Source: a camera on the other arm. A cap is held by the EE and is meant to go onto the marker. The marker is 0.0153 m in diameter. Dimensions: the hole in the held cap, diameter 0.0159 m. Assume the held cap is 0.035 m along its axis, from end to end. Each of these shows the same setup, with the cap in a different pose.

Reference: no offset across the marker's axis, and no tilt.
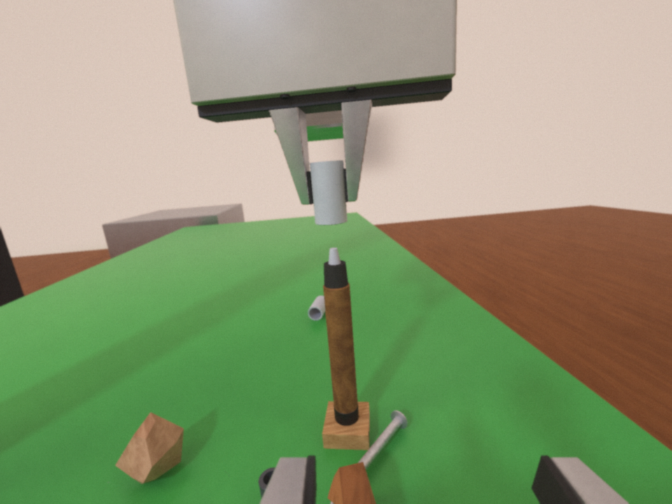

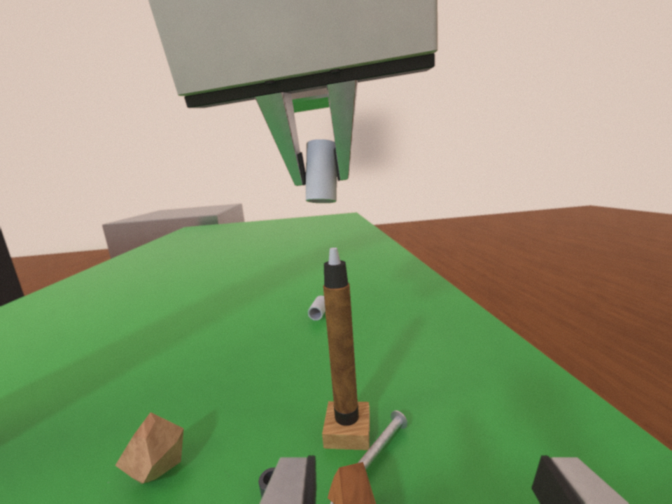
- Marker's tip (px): [333, 248]
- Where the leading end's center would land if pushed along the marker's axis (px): [324, 245]
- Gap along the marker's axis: 28.3 mm

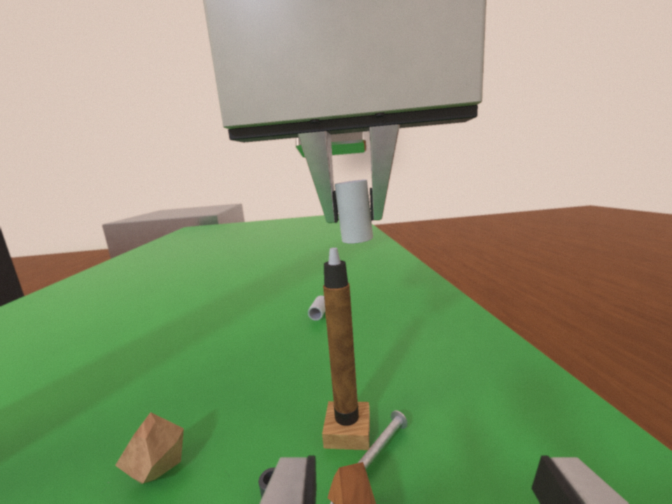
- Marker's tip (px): [333, 248]
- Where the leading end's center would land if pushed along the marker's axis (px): [358, 245]
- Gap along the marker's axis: 4.0 mm
